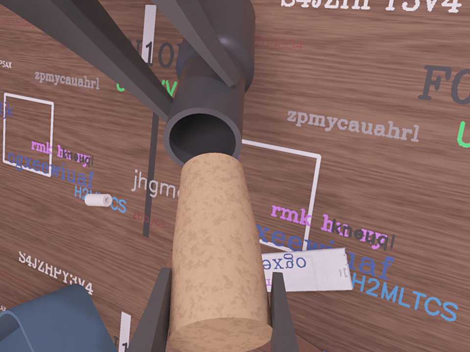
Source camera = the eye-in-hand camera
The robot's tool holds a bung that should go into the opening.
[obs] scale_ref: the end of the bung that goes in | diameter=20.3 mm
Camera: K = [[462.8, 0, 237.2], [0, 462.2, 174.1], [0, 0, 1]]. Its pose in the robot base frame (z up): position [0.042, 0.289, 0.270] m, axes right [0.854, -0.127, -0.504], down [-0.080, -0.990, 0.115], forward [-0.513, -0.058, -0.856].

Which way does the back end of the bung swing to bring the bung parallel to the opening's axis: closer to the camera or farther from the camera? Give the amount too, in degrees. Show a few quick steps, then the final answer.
Tip at (212, 173)
30 mm back along its center line: (218, 277)
If it were straight, that would be at (201, 260)
The difference has a component of 18.4 px farther from the camera
At about 3.03 px/mm, that's 18.4 / 3.03 = 6.1 mm
Its back end leans asin(6.1 / 30) = 12° that way, so its tip points closer to the camera
Final answer: 12° closer

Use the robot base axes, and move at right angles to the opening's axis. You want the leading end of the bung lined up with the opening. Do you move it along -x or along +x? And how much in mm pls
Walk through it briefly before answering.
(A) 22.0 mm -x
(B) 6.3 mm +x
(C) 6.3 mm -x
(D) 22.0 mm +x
Move right ≈ -4.1 mm, along [0.79, -0.28, -0.54]
Move farther from the camera ≈ 6.0 mm, along [-0.51, -0.78, -0.35]
x: -4.1 × 0.79 + 6.0 × -0.51 = -6.3 mm
Final answer: C

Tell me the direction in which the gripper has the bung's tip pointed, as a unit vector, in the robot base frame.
[-0.33, 0.74, -0.59]

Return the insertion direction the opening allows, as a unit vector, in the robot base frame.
[-0.32, 0.56, -0.76]

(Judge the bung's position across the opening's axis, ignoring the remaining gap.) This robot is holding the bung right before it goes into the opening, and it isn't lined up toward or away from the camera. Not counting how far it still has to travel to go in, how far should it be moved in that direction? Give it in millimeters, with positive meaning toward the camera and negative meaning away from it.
-6.0 mm

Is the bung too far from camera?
No

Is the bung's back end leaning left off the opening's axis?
No

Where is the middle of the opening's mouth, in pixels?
(202, 142)

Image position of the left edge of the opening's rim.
(169, 137)

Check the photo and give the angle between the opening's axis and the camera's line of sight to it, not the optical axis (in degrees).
35

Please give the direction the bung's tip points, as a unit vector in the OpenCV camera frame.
[-0.08, -0.77, 0.63]

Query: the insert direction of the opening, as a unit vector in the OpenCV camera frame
[0.04, -0.62, 0.79]

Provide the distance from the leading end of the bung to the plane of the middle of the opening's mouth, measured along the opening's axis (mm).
22.3

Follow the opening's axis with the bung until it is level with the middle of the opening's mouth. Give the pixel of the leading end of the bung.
(218, 128)
